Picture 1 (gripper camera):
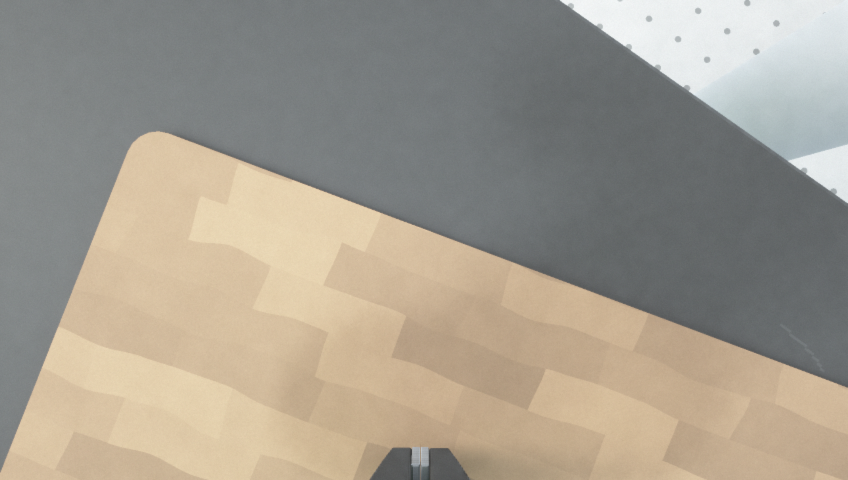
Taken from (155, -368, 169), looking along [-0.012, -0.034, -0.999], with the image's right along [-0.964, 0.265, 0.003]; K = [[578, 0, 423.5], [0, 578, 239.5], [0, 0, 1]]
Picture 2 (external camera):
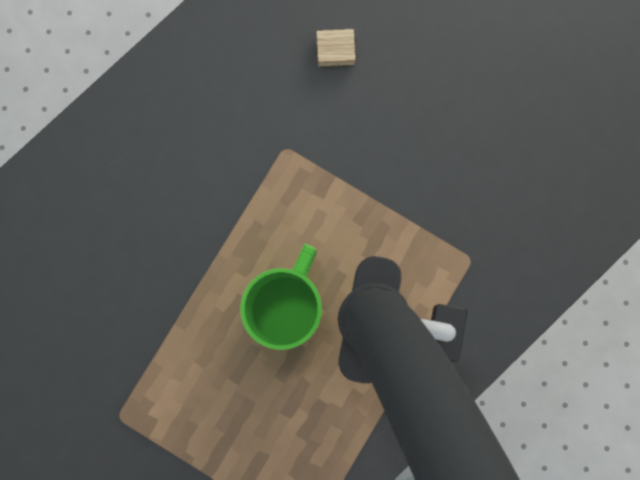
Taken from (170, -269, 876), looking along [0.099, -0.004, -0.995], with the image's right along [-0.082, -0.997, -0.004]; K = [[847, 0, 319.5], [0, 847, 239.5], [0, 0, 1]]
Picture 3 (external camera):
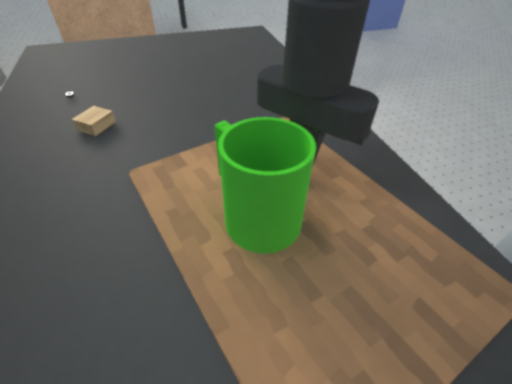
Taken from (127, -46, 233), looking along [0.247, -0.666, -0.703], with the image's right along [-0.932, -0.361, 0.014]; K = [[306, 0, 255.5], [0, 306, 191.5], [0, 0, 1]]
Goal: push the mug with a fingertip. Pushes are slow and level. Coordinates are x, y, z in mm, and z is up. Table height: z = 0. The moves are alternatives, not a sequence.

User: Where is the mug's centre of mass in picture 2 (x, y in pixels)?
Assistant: (286, 303)

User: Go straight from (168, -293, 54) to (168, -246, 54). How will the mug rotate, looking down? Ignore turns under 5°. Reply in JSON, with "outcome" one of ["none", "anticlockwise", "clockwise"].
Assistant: {"outcome": "clockwise"}

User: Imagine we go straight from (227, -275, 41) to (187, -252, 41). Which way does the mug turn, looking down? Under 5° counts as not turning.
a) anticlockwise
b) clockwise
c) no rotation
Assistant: b
